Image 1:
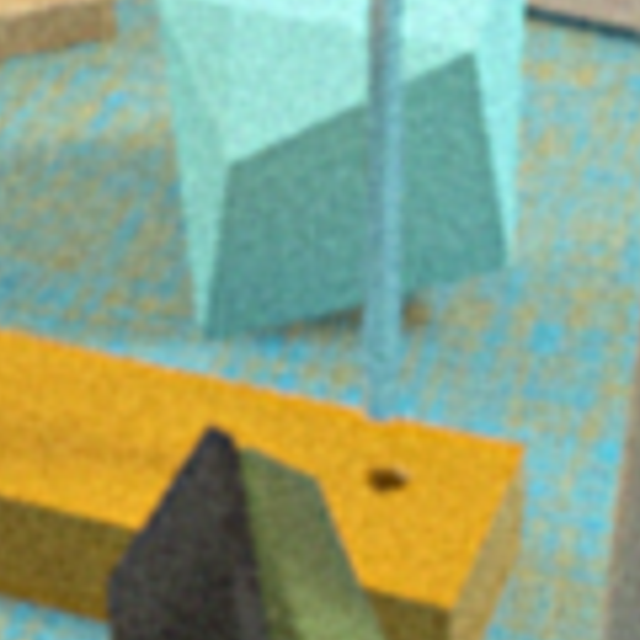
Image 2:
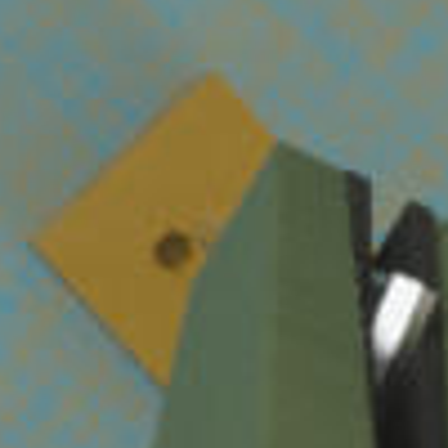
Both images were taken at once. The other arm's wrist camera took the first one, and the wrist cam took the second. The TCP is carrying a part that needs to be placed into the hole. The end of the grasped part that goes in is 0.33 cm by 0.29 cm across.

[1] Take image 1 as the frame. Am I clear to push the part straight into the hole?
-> No. Swing the part's back end 3° closer to the camera, pivoting on its tip. Twist it 22° clockwise, as seen from its back end. Shift the part 0.6 mm right and 2.6 mm farther from the camera. Then slide it straight in.
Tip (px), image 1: (380, 414)
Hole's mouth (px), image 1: (386, 477)
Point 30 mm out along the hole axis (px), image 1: (390, 179)
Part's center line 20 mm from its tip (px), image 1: (382, 206)
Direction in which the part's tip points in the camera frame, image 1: [0.04, 0.95, 0.31]
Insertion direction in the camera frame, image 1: [0.05, 0.93, 0.35]
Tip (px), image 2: (208, 232)
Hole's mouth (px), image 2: (174, 250)
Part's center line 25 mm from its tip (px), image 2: (259, 252)
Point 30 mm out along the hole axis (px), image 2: (236, 262)
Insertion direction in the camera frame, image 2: [-0.24, 0.19, 0.95]
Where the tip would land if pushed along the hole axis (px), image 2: (192, 230)
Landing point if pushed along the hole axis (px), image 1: (379, 494)
